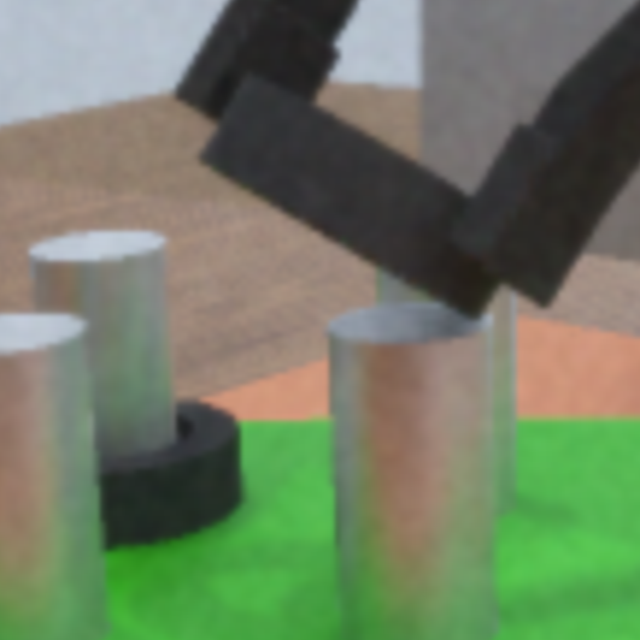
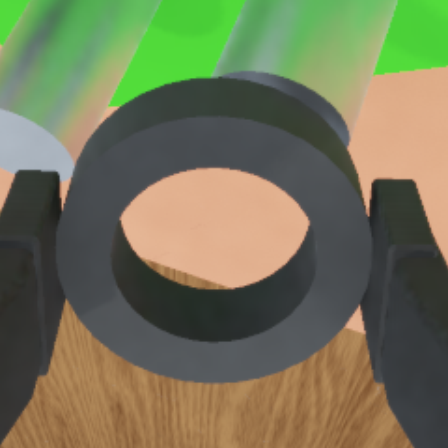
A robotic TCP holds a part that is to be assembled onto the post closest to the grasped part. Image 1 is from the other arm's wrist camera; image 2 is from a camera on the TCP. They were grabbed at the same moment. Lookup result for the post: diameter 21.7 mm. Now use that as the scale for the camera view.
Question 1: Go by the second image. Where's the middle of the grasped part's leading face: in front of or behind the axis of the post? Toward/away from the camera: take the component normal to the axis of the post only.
Behind
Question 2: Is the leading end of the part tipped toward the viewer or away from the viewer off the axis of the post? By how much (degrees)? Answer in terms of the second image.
Away, 33 degrees
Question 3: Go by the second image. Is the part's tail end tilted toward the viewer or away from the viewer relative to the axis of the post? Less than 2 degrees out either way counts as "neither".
Toward
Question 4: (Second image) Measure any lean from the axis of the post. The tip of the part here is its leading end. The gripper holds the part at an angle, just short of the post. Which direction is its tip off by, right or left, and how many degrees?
Left, 11 degrees
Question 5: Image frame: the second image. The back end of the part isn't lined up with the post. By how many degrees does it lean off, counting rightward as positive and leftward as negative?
+11°
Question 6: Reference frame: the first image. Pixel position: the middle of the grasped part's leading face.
[337, 241]
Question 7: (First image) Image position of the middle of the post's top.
[409, 322]
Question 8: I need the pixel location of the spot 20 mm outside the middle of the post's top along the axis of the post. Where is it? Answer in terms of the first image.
[406, 170]
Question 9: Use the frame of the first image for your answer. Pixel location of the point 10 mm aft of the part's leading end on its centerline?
[377, 173]
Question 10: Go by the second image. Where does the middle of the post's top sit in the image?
[275, 121]
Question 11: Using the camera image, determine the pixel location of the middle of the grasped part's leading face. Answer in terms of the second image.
[215, 210]
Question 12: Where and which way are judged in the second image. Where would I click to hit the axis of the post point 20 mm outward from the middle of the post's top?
[228, 241]
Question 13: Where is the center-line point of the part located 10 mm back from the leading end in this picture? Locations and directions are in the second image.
[214, 249]
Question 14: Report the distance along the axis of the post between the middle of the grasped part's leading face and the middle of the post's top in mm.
11.8 mm
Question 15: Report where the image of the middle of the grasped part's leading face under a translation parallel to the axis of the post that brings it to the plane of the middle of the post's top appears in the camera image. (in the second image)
[242, 144]
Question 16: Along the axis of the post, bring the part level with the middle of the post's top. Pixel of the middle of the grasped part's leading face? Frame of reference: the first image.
[340, 331]
